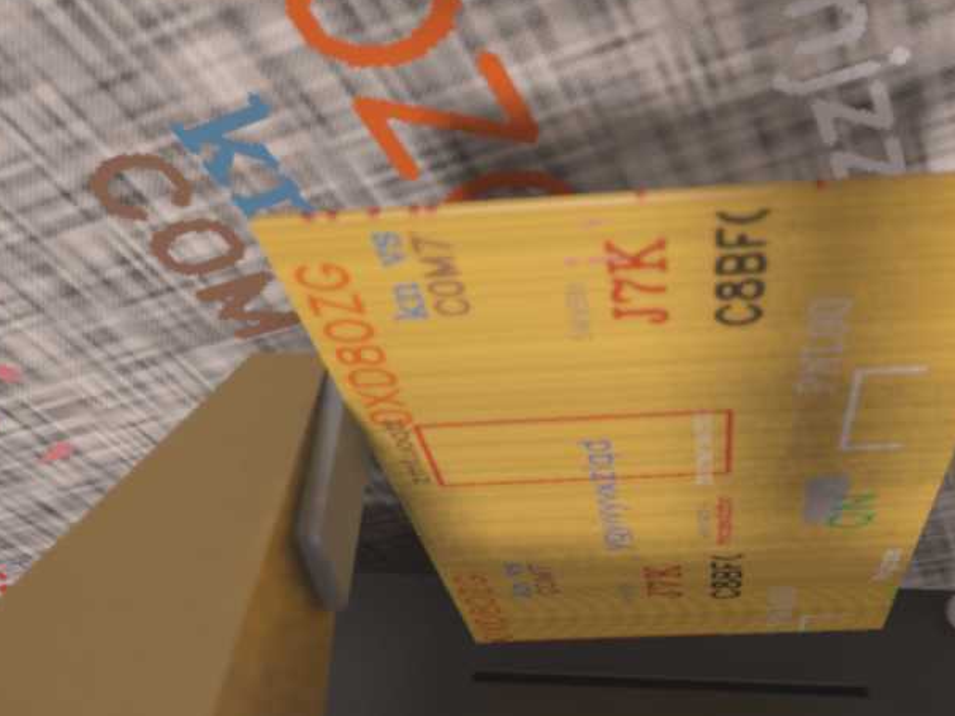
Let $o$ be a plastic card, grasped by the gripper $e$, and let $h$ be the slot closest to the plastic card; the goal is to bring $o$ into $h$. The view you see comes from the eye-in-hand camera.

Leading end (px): (676, 633)
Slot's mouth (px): (668, 682)
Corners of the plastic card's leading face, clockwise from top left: (487, 636), (869, 623), (870, 629), (487, 642)
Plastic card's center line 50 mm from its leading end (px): (664, 454)
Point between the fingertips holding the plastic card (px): (660, 387)
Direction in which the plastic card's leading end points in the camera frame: [0.09, 0.53, 0.84]

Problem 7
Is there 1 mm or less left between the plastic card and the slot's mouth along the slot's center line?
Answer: No
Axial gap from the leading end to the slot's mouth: 8.5 mm
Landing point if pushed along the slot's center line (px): (672, 660)

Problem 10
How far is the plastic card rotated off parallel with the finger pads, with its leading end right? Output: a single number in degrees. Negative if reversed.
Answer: 5.0

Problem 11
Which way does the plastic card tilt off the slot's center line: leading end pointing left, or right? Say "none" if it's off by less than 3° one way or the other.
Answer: Right

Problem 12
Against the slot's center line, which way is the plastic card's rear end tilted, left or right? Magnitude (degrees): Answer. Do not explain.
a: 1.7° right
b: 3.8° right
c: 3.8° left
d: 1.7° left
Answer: c

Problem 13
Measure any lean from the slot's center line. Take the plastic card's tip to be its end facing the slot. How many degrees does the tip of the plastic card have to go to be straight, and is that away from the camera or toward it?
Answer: 7.6°, toward the camera

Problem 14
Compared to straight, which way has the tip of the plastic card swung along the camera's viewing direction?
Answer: Away from the camera

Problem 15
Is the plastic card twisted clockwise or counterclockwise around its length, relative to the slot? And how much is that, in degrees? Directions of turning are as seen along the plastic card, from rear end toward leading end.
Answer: Counterclockwise, 2.4°

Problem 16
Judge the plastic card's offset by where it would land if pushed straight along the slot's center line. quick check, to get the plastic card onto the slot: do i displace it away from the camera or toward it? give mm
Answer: toward the camera, 3.3 mm
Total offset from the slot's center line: 3.3 mm
